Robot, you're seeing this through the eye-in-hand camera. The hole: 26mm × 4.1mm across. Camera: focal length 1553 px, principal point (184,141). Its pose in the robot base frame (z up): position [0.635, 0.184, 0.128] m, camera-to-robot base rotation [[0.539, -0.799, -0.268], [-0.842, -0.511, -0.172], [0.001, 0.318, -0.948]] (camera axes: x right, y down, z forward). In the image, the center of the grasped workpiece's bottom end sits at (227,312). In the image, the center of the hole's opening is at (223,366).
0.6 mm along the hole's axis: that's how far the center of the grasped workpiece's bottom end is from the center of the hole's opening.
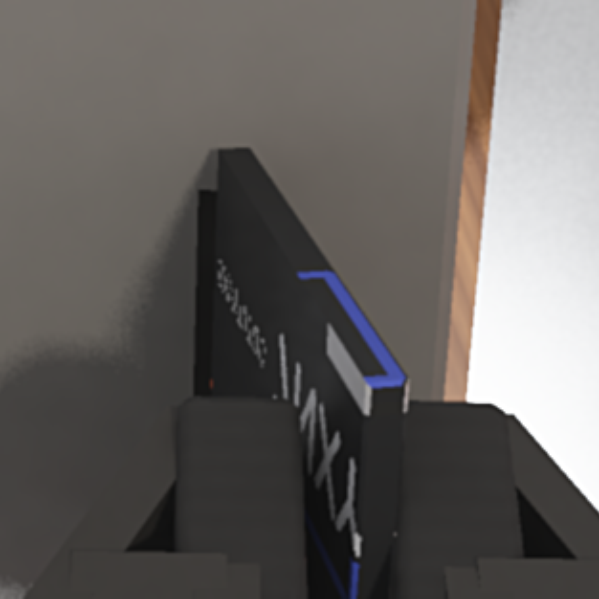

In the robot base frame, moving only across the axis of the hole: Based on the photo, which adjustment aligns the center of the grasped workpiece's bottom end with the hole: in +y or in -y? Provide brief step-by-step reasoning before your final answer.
Move right ≈ -0.5 mm, along [0.59, -0.81, 0.00]
Move away from the camera ≈ 4.3 mm, along [-0.81, -0.59, 0.00]
y: -0.5 × -0.81 + 4.3 × -0.59 = -2.1 mm
=> -y

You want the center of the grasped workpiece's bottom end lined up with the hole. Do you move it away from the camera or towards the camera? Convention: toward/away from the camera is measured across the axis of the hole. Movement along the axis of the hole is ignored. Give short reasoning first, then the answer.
Leading end at (227,312), hole at (223,366)
Gap along the axis ≈ 0.6 mm
Pushed straight in, it lands at (227,308)
Its miss has a component of 57.3 px towards the camera
Scale that way ≈ 13.18 px/mm
Offset = 57.3 / 13.18 = 4.3 mm
=> away

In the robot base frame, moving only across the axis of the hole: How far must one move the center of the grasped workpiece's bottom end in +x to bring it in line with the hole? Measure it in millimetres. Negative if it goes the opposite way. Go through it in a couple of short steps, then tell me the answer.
Move right ≈ -0.5 mm, along [0.59, -0.81, 0.00]
Move away from the camera ≈ 4.3 mm, along [-0.81, -0.59, 0.00]
x: -0.5 × 0.59 + 4.3 × -0.81 = -3.8 mm
=> -3.8

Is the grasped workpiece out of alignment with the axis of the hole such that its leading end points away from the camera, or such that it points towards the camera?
towards

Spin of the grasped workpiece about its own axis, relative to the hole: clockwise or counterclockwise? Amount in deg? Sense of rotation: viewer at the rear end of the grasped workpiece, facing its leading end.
0°

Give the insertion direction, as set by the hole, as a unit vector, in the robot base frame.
[0.00, 0.00, -1.00]

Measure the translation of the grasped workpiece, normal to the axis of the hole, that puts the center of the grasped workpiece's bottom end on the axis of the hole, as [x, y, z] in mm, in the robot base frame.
[-3.8, -2.2, 0.0]

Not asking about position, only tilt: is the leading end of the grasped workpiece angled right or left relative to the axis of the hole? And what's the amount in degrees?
left, 11°

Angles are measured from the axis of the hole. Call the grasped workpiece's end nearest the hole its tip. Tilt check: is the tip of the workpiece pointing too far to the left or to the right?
left

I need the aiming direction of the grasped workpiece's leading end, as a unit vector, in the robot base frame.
[-0.08, 0.18, -0.98]
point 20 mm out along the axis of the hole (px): (231,525)
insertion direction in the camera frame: [0.00, -0.32, 0.95]
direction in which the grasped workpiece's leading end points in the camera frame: [-0.20, -0.34, 0.92]
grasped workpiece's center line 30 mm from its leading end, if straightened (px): (243,567)
